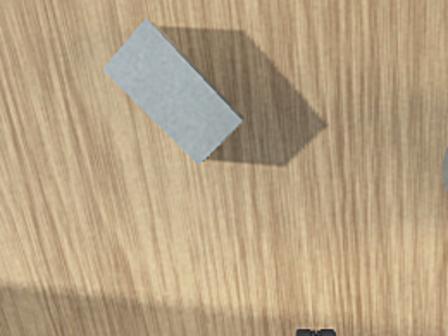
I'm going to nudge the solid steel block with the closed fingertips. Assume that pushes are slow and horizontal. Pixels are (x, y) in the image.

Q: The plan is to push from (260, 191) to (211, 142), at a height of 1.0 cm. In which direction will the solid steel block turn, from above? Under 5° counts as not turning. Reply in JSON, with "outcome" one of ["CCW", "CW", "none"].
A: {"outcome": "none"}
